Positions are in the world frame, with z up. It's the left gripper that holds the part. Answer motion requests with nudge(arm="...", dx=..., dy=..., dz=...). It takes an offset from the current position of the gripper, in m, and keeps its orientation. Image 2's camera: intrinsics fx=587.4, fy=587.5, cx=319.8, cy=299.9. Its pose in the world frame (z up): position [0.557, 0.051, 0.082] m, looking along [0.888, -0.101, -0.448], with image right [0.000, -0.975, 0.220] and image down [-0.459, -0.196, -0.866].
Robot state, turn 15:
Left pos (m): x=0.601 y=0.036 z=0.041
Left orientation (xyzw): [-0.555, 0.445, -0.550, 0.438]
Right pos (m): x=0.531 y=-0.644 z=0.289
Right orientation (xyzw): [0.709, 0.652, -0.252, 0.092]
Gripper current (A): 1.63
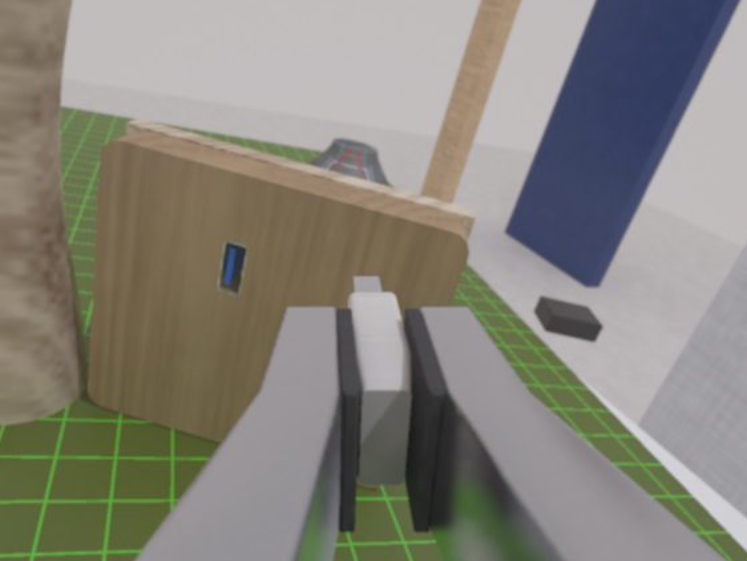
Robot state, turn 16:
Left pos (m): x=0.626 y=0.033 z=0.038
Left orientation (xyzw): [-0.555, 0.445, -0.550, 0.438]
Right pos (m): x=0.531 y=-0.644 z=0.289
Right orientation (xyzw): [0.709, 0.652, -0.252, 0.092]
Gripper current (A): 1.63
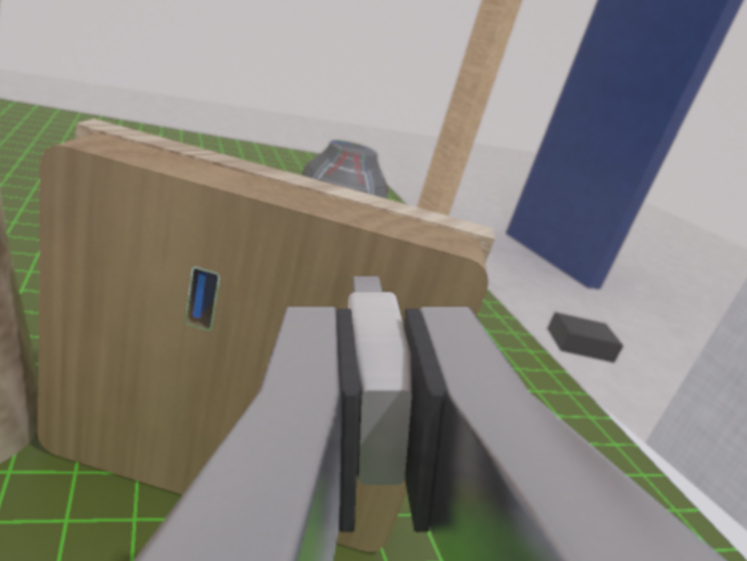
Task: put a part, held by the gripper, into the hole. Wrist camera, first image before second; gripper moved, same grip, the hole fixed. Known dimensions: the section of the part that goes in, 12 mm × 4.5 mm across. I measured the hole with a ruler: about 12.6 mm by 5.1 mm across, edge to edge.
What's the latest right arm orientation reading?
[0.709, 0.652, -0.252, 0.092]
